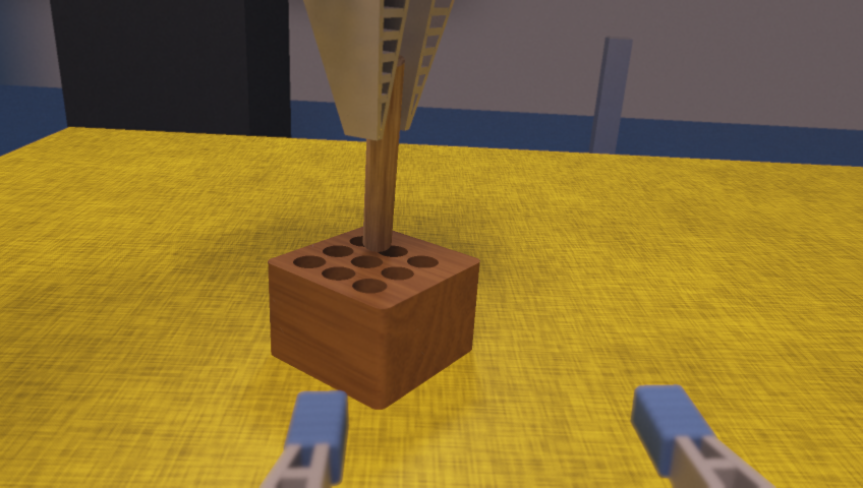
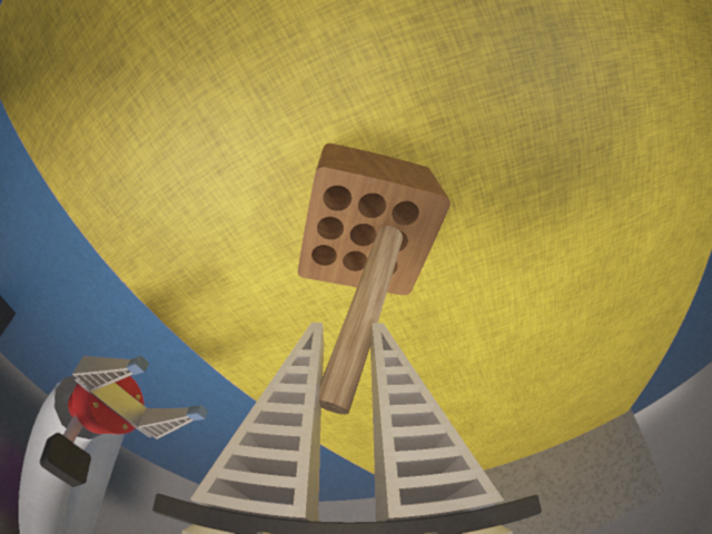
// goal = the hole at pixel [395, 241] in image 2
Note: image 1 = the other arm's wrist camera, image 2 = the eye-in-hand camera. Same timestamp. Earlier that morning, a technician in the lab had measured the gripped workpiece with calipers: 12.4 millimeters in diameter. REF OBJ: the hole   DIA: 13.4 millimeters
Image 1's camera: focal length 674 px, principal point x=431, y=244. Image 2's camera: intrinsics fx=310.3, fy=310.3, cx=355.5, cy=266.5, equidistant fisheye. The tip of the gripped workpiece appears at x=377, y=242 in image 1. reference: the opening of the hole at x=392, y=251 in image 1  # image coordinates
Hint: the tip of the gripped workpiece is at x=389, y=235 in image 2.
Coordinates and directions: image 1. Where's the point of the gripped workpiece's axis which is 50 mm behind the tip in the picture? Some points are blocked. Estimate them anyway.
x=382, y=145
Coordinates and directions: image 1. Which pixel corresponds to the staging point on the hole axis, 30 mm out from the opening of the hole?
x=395, y=185
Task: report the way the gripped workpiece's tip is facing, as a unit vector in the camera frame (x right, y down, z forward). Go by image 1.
[-0.09, 0.74, 0.66]
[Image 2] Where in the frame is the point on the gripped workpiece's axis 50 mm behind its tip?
x=361, y=320
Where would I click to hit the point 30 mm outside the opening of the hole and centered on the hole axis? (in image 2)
x=403, y=279
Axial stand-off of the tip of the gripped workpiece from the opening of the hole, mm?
4.2 mm
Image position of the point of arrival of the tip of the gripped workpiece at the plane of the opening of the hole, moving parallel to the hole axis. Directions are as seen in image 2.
x=389, y=231
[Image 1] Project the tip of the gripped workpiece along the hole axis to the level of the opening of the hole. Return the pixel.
x=376, y=251
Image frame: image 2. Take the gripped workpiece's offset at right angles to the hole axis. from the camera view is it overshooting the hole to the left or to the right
to the left
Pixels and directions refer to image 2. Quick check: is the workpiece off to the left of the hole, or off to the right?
It's off to the left.
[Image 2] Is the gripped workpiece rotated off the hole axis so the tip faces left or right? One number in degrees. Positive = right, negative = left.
19
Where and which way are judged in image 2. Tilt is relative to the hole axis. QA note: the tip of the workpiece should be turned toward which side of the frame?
Left
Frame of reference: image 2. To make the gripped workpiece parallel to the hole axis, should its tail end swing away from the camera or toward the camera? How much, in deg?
Toward, 6 deg
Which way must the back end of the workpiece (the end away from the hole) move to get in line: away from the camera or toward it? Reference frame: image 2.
Toward it
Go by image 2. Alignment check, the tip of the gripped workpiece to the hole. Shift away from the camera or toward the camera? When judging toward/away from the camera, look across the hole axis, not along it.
Away
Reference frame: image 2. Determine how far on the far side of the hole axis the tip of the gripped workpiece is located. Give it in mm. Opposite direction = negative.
-6.6
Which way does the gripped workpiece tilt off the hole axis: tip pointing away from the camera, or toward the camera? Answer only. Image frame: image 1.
Away
